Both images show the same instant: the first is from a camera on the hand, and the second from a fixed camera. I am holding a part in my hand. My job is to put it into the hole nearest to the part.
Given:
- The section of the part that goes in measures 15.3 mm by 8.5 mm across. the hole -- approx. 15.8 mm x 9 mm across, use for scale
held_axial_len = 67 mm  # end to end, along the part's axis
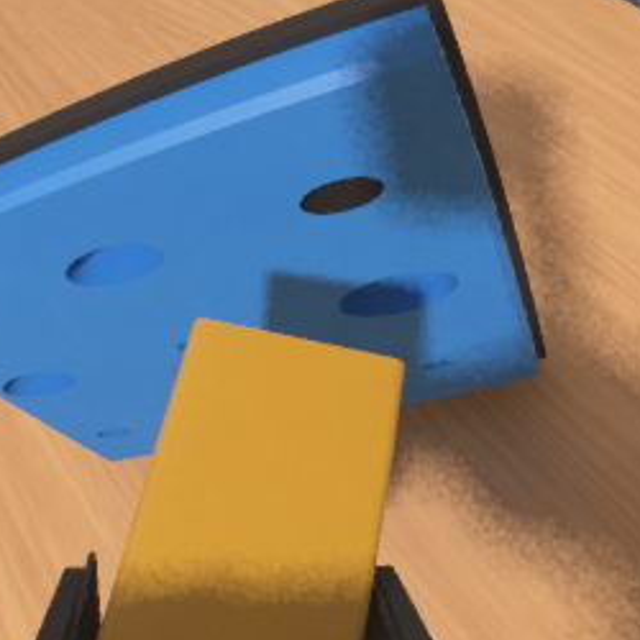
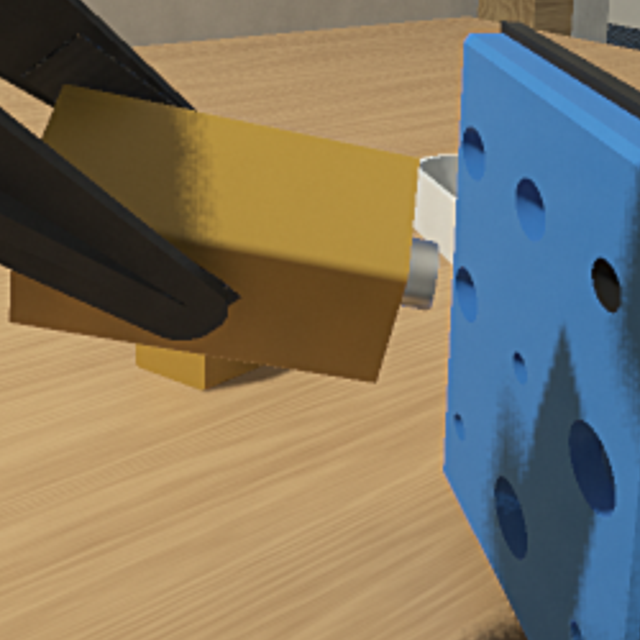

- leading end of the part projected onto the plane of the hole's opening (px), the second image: (587, 270)

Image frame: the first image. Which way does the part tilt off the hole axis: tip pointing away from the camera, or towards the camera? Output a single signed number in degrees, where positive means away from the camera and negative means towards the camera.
7

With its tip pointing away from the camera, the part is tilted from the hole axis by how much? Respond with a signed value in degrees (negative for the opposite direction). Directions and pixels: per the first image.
7
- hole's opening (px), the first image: (341, 196)

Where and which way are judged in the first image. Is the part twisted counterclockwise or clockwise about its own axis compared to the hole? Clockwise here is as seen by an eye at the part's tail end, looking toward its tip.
clockwise

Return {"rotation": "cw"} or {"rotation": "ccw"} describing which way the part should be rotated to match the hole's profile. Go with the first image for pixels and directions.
{"rotation": "ccw"}
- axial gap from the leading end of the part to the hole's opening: 28.9 mm

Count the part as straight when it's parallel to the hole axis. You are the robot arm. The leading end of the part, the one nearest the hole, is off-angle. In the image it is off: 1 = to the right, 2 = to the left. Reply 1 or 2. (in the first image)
1

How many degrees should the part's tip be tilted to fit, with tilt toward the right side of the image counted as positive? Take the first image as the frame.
-12°
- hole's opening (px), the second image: (606, 285)
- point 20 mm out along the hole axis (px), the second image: (497, 289)
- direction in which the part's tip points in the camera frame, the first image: [0.24, -0.82, 0.53]
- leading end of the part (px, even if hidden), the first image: (297, 354)

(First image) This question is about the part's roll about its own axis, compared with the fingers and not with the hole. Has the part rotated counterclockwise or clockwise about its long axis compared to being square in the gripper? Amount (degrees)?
1 degree clockwise
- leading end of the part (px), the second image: (434, 276)
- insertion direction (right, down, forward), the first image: [0.01, -0.88, 0.47]
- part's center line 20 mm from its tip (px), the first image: (273, 463)
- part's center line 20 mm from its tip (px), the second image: (321, 255)

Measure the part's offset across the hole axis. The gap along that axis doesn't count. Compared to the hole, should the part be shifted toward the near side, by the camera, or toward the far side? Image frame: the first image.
Toward the near side, 3.9 mm.

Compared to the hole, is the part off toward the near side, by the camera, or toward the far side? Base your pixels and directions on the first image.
Toward the far side, 3.9 mm.
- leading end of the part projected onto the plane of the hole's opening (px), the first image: (289, 214)
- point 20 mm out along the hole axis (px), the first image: (352, 291)

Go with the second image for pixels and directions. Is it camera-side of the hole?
No.

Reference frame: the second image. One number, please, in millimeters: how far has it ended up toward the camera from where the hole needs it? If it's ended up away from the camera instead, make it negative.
-10.1 mm
